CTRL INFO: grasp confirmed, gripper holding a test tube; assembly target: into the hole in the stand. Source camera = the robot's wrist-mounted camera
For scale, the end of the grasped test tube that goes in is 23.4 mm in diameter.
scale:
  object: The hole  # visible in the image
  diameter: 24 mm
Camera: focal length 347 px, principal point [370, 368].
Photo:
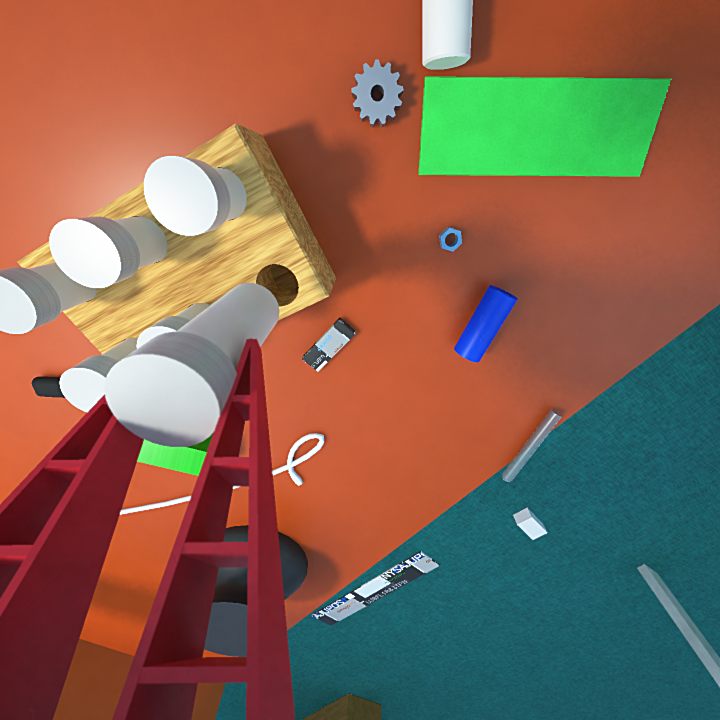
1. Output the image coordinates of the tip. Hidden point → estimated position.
[253, 308]
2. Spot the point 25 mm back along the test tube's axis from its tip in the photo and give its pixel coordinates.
[234, 328]
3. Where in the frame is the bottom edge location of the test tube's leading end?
[257, 329]
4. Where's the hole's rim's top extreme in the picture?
[274, 264]
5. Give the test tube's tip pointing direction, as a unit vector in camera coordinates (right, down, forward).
[0.00, -0.47, 0.88]
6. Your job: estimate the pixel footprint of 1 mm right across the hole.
1.8
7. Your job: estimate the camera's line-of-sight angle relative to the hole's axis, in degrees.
21°
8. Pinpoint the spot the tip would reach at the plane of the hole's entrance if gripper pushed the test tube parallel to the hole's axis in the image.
[276, 283]
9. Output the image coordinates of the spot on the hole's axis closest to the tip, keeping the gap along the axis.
[254, 310]
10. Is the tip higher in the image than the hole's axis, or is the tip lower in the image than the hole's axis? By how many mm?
Higher, 1.3 mm
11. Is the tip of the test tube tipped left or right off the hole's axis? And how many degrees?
0°
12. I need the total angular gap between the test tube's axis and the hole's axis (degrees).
0°
